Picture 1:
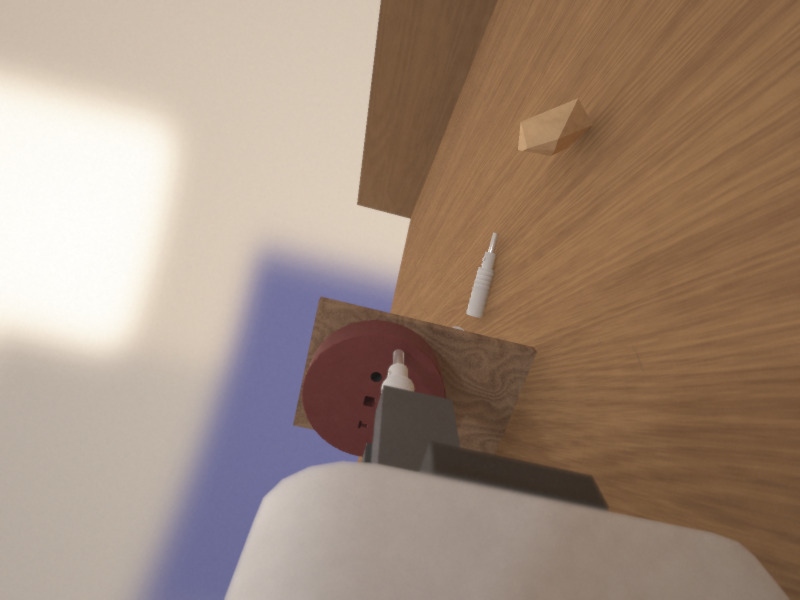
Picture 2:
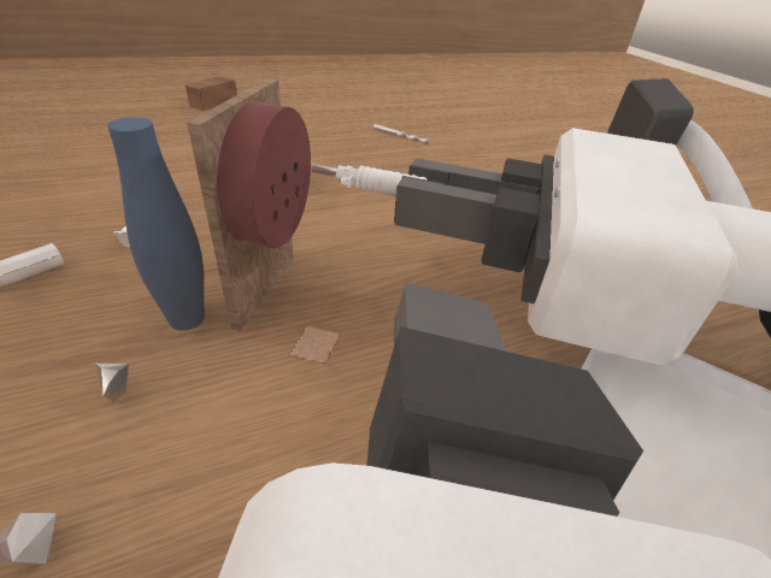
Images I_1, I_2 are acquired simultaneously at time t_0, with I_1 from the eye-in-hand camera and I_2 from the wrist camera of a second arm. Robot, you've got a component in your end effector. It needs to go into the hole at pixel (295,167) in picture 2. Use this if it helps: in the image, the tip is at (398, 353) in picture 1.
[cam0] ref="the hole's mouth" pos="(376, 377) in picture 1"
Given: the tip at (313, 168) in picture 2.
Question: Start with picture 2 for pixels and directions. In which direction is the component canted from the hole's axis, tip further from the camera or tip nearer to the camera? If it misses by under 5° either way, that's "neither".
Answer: neither

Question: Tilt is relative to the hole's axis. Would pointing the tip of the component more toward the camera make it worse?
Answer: No

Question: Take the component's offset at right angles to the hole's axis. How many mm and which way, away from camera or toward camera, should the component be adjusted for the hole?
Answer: 17 mm toward the camera.

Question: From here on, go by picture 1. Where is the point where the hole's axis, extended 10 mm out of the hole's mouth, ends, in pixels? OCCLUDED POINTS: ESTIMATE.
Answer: (375, 388)

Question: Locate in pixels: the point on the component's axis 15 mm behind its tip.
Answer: (398, 372)

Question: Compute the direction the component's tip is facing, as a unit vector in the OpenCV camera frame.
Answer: [0.01, -0.39, 0.92]

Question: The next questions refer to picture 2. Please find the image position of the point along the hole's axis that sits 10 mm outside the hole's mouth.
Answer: (314, 170)

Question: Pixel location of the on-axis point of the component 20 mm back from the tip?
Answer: (348, 175)

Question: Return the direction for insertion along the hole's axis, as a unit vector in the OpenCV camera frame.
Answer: [-0.97, -0.19, 0.13]

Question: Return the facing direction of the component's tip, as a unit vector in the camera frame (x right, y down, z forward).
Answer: [-0.96, -0.23, 0.18]

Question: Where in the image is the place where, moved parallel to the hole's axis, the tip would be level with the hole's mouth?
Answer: (307, 167)

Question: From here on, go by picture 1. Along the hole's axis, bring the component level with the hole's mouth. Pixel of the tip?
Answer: (398, 350)
